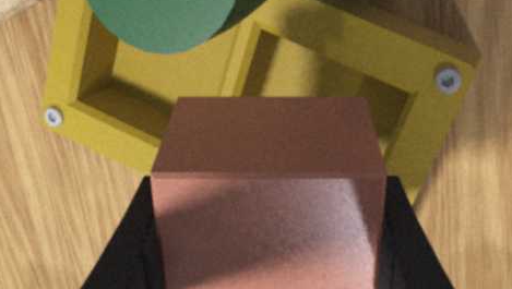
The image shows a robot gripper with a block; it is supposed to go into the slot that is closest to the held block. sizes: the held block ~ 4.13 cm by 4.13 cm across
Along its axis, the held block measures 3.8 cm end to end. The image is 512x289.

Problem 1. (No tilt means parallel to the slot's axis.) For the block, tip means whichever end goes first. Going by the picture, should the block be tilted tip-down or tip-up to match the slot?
tip-down
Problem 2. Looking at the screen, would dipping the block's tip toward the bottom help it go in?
Yes
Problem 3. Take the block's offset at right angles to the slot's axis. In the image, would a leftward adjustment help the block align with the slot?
Yes
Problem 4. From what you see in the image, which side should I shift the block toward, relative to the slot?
The left
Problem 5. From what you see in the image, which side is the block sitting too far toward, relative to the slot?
The right
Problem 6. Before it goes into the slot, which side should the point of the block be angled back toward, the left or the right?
It should be angled back toward the right.
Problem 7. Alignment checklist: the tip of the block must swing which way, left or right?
right
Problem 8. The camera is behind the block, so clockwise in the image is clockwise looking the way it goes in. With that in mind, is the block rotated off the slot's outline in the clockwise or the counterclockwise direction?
It's rotated off in the counterclockwise direction.
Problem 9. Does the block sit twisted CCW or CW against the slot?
It sits twisted 17.9° CCW.
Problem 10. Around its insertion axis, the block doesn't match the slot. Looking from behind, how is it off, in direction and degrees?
Counter-clockwise by 17.9°
